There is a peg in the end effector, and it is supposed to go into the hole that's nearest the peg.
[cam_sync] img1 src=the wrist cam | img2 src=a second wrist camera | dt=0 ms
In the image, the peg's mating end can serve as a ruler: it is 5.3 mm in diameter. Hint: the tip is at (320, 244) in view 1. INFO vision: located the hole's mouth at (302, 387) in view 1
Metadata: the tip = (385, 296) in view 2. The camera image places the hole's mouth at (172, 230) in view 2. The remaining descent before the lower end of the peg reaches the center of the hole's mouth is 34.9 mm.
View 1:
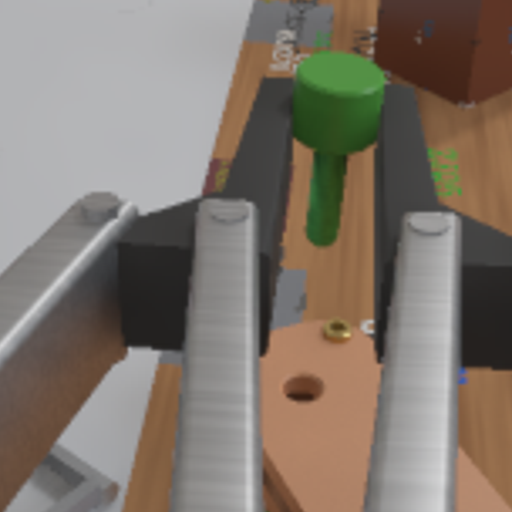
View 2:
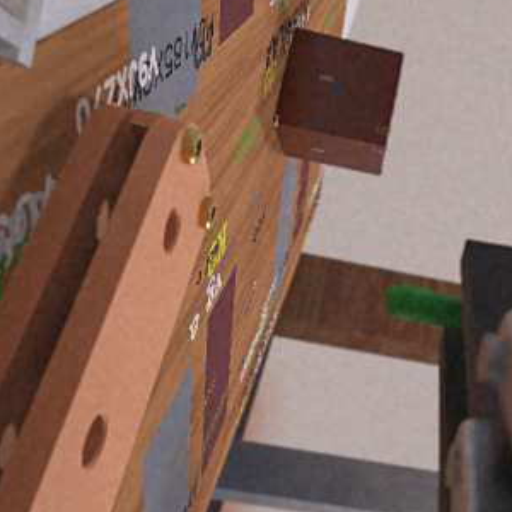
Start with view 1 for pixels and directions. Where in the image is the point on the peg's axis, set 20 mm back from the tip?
(333, 135)
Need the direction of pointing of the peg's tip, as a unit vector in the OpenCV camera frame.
[-0.12, 0.85, 0.51]
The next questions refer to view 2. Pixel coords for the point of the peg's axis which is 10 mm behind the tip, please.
(445, 311)
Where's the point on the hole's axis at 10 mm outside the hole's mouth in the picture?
(236, 242)
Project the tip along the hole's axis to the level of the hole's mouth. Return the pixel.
(160, 253)
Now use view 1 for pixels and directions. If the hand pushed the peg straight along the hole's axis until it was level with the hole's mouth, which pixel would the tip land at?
(307, 407)
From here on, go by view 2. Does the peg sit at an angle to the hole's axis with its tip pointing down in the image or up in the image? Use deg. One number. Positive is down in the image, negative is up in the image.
-2
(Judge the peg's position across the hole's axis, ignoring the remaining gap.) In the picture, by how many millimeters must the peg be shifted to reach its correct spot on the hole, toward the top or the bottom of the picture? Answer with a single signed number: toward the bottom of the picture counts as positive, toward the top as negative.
-4.0 mm
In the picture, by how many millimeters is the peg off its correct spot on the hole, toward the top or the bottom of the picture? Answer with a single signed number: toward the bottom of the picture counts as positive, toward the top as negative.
+4.0 mm
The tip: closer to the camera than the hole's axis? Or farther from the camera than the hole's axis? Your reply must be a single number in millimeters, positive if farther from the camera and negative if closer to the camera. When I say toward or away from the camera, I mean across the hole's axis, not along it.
-3.7
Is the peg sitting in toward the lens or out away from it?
in
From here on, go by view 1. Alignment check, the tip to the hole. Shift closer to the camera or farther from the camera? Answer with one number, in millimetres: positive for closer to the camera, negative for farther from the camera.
-5.3
